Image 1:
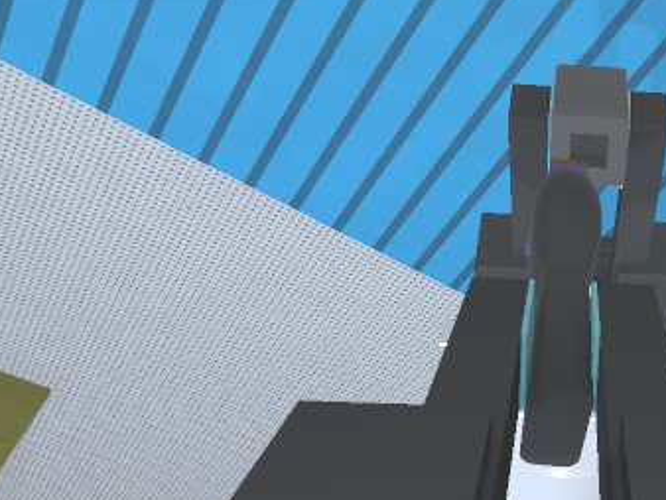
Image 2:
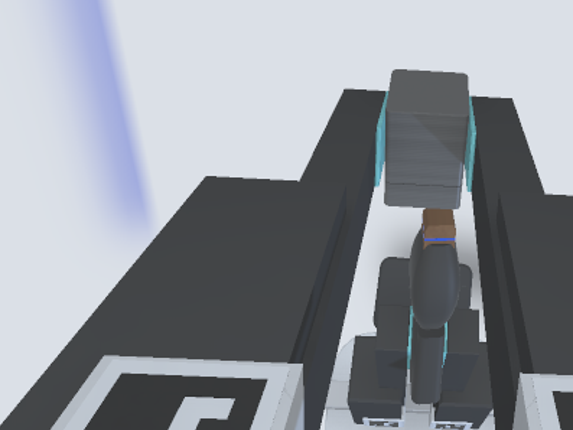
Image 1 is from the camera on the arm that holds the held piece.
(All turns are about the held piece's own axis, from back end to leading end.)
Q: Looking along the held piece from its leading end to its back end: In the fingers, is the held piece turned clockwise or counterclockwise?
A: counterclockwise

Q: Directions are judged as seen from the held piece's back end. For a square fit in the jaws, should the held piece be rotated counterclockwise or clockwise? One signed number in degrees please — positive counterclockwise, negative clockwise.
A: 6.5

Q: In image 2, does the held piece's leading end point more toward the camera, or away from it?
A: toward
